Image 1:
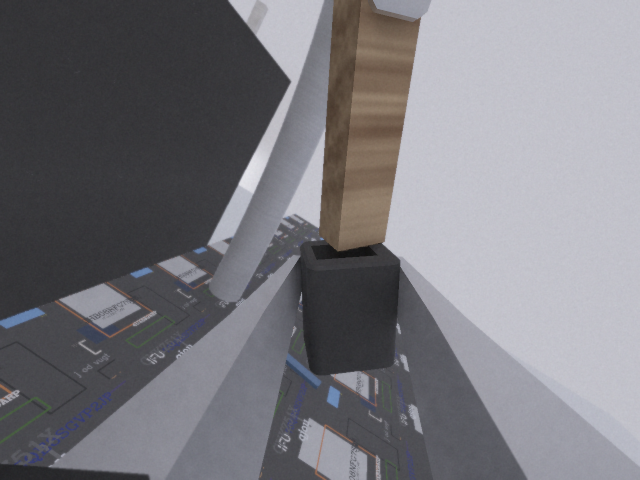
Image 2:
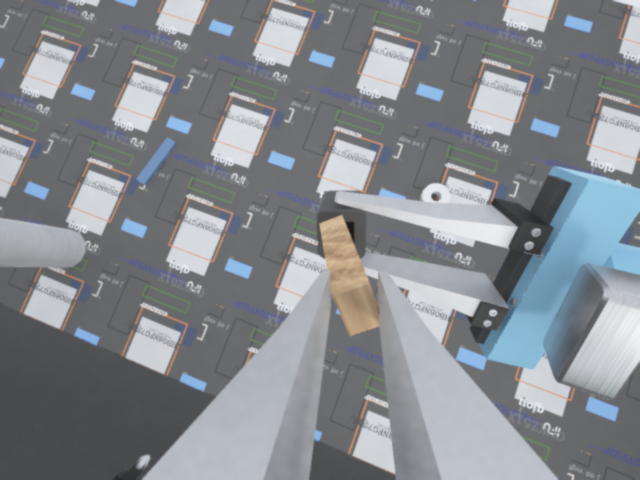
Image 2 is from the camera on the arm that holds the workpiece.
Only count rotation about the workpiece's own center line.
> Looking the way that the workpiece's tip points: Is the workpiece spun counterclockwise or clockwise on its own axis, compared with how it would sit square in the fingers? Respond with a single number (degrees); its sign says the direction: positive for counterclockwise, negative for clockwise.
20
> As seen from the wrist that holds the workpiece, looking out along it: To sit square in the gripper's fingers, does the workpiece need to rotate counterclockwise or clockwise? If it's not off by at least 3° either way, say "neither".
clockwise
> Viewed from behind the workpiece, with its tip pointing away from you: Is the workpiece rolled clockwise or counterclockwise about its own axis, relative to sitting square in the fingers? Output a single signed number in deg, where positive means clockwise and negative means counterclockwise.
-20
